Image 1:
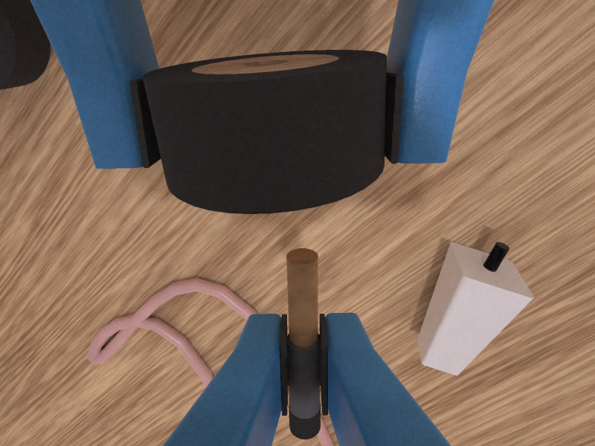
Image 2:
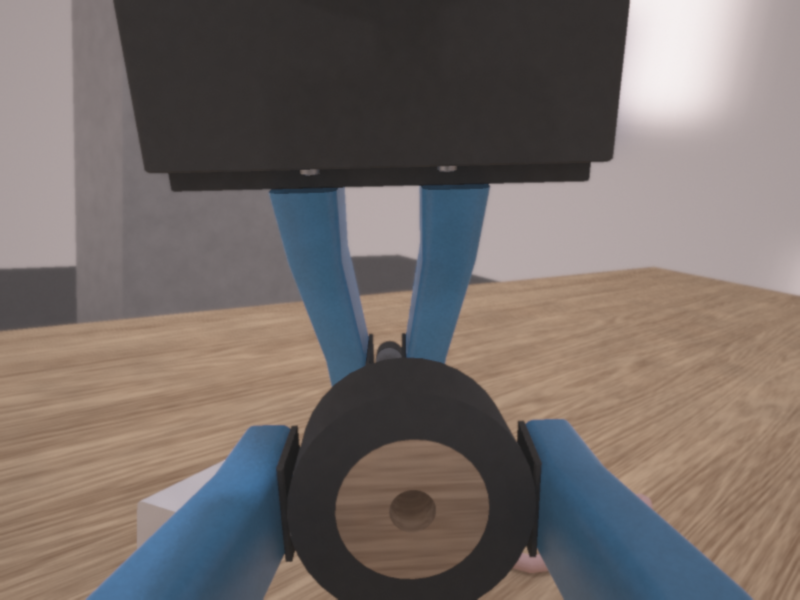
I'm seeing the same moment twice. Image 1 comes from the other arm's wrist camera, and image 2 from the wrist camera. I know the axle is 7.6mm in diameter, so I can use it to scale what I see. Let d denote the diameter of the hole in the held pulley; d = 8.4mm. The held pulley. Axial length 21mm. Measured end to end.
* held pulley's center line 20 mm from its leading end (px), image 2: [412, 507]

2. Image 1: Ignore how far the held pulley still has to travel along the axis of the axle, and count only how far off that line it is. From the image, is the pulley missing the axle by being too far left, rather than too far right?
Yes
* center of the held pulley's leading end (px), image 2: [405, 455]
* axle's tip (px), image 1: [302, 256]
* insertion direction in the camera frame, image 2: [0.00, -0.20, 0.98]
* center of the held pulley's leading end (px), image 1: [276, 169]
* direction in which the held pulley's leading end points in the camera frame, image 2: [-0.05, -0.20, 0.98]
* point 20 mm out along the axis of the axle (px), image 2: [382, 460]
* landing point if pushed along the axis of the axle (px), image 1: [280, 262]
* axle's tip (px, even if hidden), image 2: [384, 422]
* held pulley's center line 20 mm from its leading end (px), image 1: [266, 69]
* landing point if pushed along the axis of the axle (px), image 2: [405, 413]
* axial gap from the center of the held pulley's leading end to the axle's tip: 22.8 mm

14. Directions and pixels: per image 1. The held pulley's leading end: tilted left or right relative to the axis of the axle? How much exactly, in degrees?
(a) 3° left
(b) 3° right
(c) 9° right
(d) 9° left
b

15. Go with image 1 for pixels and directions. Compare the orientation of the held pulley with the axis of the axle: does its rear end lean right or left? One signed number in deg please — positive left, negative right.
3
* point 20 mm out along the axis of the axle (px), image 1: [301, 177]
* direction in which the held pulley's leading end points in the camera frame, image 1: [0.07, 0.89, 0.45]

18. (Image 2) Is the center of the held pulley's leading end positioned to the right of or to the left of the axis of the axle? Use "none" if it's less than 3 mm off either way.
right
